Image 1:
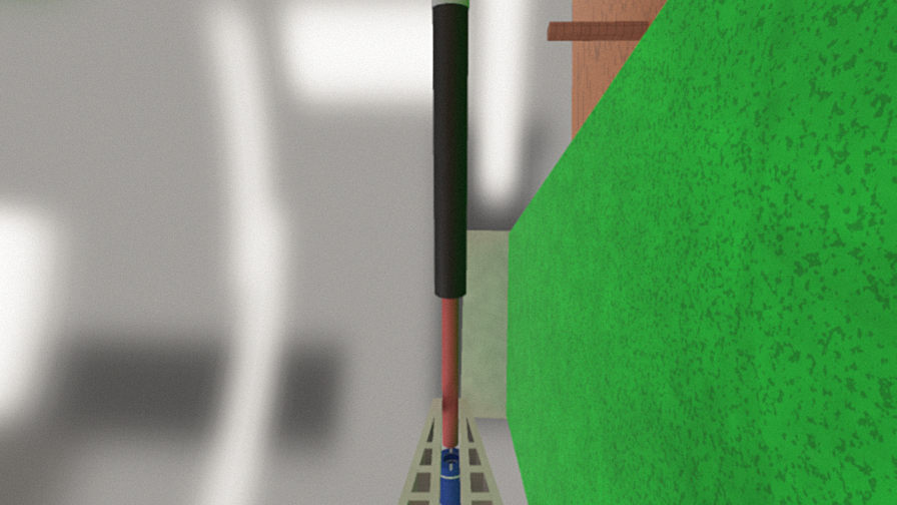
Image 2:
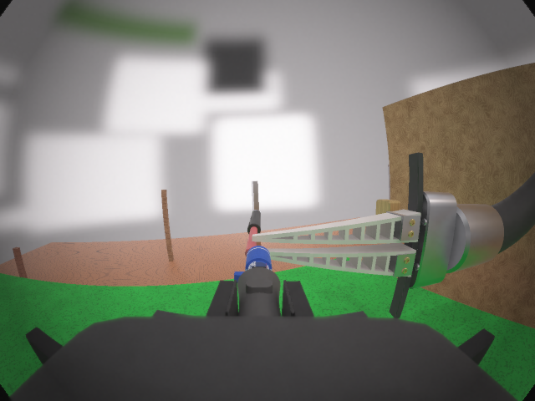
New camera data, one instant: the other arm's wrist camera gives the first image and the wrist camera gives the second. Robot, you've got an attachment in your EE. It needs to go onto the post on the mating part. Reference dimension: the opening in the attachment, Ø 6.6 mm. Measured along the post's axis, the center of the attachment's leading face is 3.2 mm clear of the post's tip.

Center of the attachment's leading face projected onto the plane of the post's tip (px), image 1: (451, 450)
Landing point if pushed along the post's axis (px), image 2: (258, 254)
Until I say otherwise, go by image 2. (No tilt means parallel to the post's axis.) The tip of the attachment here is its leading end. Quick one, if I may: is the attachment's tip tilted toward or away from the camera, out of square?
Toward
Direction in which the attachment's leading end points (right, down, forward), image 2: [-0.05, -0.15, 0.99]
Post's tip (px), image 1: (450, 443)
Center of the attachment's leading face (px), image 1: (451, 458)
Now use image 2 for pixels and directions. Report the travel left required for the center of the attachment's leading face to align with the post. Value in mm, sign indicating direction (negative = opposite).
4.6
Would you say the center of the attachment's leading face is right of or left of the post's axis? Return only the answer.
Right
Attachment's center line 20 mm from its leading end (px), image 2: (258, 273)
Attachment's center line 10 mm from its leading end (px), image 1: (452, 480)
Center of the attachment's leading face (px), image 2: (258, 256)
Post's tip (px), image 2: (250, 253)
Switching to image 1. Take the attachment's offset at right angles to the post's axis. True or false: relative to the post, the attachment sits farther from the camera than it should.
False
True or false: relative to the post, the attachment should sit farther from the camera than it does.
True
